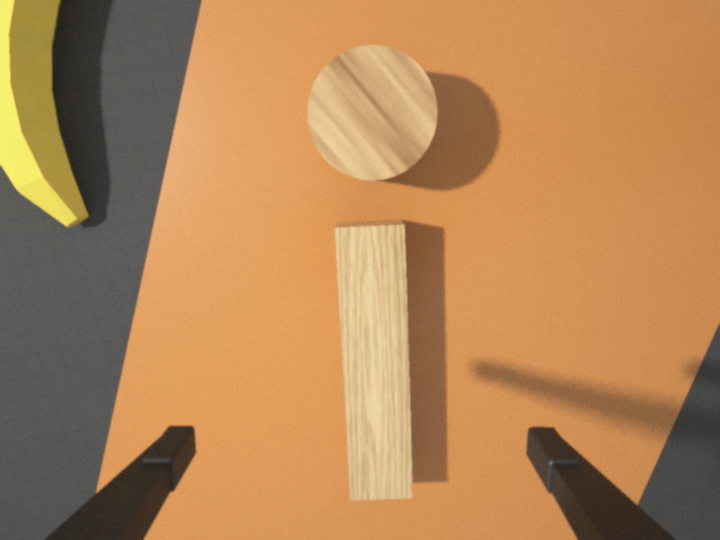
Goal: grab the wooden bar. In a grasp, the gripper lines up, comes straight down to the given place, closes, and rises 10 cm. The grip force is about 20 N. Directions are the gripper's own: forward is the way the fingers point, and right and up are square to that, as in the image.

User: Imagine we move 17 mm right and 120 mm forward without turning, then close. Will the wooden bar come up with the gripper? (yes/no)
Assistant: yes

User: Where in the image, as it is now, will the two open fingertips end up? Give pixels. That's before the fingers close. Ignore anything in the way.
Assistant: [301, 320] and [485, 320]

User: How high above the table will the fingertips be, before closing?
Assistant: 7 mm

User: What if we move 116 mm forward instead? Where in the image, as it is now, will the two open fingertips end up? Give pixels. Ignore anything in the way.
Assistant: [268, 322] and [454, 322]

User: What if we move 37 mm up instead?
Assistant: [187, 315] and [535, 316]
